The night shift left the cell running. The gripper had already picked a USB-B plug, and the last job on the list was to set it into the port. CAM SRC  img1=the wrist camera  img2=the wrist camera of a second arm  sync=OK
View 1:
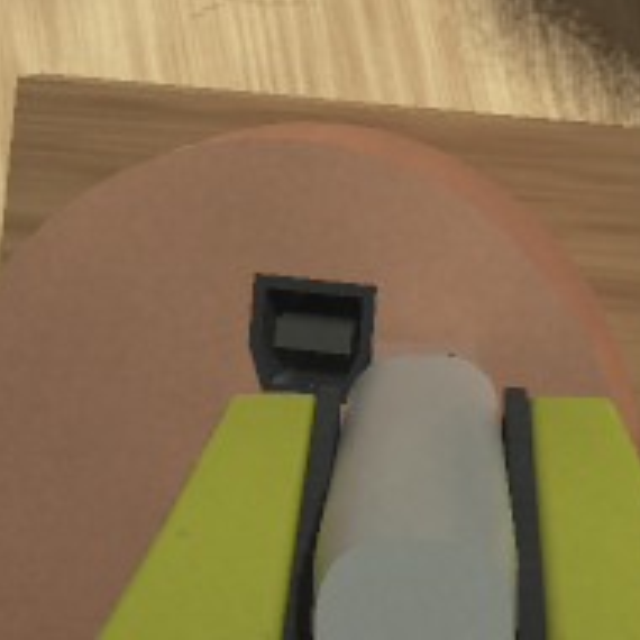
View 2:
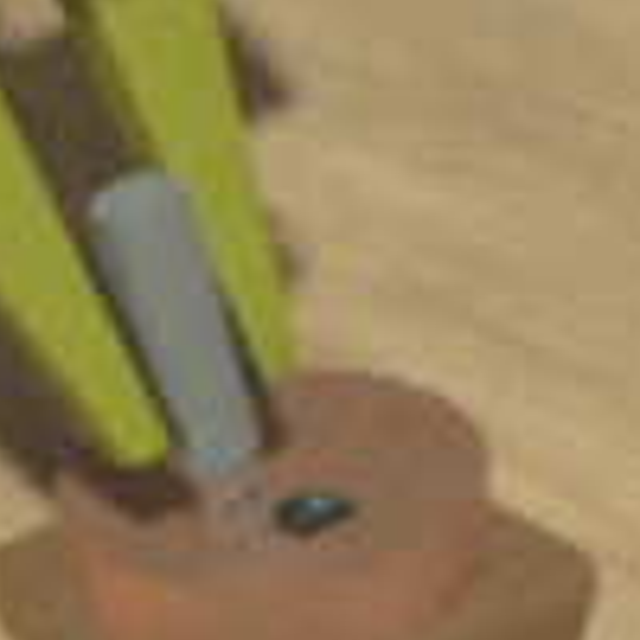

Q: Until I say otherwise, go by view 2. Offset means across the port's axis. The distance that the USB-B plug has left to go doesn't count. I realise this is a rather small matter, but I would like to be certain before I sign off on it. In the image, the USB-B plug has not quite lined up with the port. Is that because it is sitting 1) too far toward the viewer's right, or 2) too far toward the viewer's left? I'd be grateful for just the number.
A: 2
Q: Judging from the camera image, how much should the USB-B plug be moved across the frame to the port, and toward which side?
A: 10 mm toward the right
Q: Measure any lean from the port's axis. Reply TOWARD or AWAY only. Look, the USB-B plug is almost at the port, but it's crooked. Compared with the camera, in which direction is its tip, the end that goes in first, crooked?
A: AWAY
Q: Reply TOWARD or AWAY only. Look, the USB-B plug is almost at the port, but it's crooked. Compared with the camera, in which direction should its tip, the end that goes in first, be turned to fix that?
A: TOWARD
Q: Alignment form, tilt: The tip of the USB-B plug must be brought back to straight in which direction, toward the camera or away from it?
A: The tip must be brought back 5° toward the camera.
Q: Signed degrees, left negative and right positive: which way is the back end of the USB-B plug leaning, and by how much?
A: -8°
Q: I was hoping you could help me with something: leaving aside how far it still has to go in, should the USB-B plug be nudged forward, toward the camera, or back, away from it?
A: back
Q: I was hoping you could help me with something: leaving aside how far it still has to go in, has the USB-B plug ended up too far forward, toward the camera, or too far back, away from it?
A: forward
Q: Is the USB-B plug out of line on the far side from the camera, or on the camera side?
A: On the camera side, 3 mm.
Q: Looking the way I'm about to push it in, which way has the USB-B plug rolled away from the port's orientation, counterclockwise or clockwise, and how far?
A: Counterclockwise, 3°.
